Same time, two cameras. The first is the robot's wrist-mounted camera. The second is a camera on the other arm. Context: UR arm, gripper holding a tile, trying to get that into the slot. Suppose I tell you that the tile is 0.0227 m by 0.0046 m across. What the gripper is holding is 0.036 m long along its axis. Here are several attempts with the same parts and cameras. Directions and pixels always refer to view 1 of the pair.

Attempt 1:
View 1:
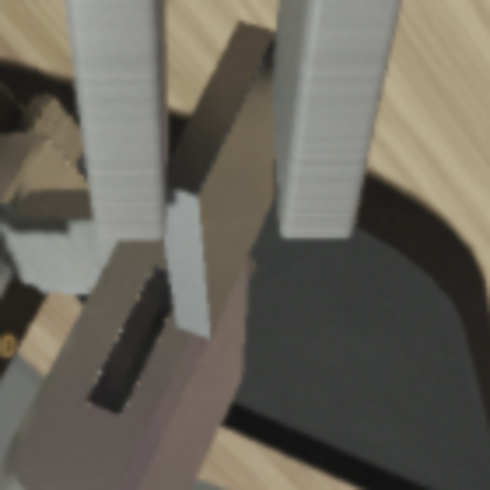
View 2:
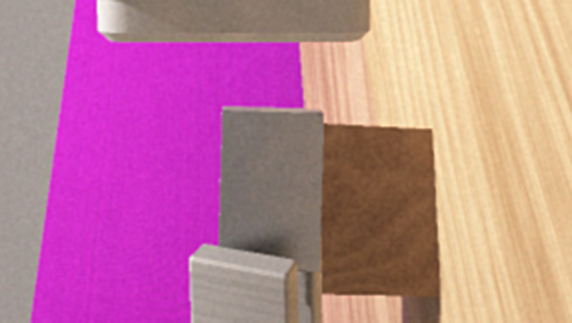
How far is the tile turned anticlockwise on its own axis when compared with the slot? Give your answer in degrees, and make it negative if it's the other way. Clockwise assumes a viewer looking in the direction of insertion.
1
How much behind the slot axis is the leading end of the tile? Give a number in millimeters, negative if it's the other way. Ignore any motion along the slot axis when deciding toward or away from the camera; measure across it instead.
2.3
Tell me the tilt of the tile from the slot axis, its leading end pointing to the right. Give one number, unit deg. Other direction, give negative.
2
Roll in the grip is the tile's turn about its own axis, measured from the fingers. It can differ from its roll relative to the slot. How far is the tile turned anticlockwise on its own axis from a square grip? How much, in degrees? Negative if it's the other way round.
-23
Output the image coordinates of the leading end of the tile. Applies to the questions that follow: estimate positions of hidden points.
(227, 260)
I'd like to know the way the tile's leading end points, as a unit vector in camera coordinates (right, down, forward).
[0.09, 0.49, 0.87]

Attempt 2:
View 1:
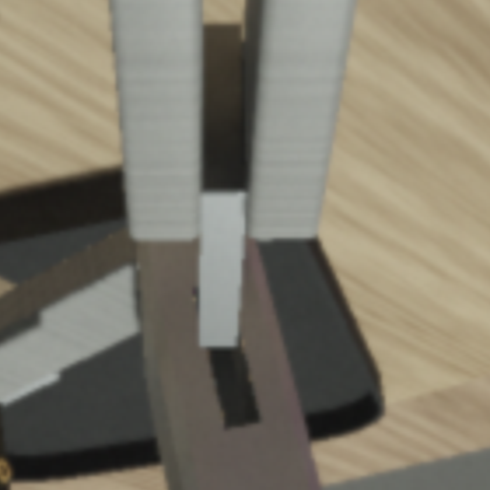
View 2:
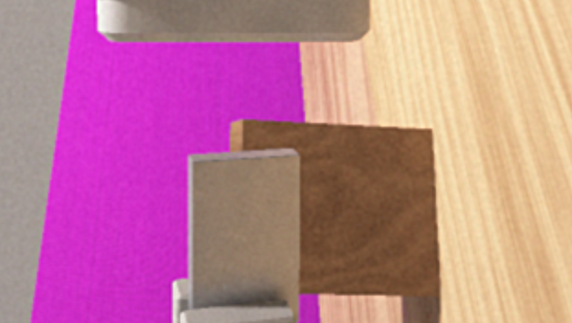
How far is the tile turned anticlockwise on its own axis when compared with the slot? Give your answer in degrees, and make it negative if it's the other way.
-11
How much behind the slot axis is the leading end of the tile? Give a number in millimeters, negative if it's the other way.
0.3
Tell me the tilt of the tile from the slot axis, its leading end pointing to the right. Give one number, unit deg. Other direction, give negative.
0
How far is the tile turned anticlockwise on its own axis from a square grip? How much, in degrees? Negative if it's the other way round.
0
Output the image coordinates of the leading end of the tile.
(216, 268)
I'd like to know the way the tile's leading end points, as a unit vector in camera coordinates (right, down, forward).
[0.04, 0.52, 0.85]

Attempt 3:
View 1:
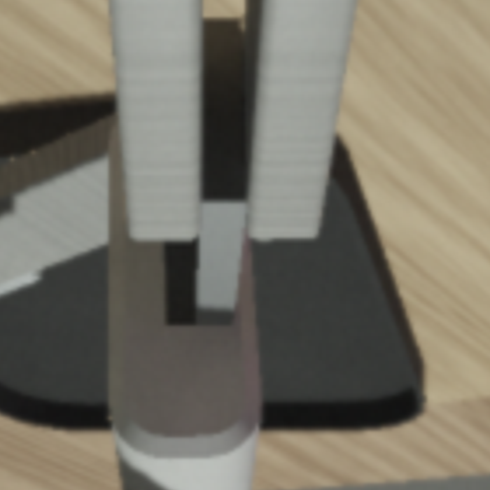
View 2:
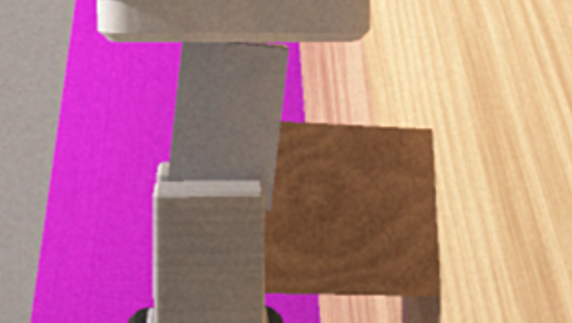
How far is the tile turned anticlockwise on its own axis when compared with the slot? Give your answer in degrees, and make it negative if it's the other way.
-2
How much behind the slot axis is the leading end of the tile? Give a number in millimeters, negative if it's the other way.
-0.7
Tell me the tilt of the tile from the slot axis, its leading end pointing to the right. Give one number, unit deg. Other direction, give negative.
-1
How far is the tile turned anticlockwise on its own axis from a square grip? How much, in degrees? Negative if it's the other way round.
0
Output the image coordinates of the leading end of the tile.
(213, 246)
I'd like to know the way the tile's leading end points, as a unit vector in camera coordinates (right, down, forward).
[0.03, 0.43, 0.90]

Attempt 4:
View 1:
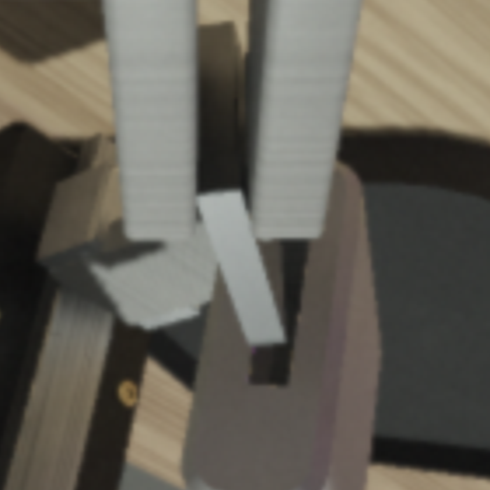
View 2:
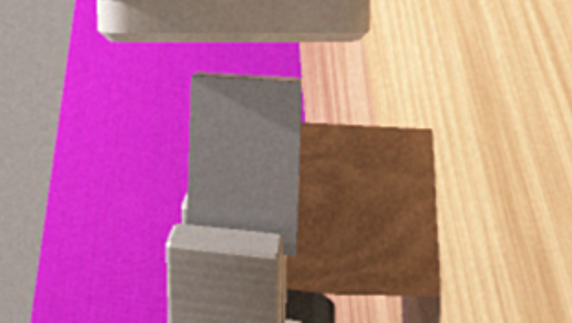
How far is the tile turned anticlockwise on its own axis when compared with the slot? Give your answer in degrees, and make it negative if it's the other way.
10
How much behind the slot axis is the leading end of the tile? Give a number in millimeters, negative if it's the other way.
1.7
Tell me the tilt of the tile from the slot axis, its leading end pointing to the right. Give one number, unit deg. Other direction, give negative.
1
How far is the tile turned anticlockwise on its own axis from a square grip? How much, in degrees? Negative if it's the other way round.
0
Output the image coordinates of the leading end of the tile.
(264, 266)
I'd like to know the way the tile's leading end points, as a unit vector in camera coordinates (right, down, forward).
[0.23, 0.51, 0.83]

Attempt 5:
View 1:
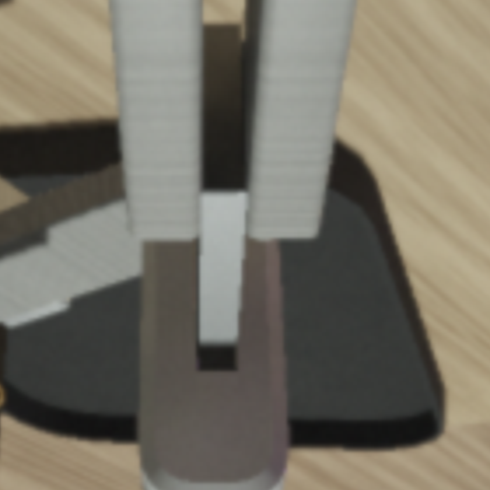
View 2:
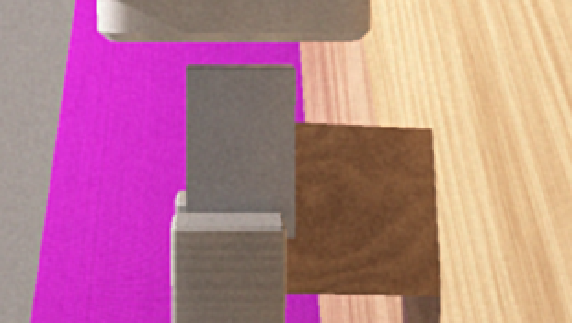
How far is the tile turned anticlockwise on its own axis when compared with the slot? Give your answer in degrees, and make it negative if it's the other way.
0
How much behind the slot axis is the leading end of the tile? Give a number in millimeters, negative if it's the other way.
0.0
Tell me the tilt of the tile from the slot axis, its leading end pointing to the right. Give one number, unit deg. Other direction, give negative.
0
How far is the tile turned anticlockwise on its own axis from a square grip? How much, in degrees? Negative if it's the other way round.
0
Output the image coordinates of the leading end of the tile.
(216, 268)
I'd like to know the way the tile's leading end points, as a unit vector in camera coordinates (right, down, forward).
[0.04, 0.52, 0.85]
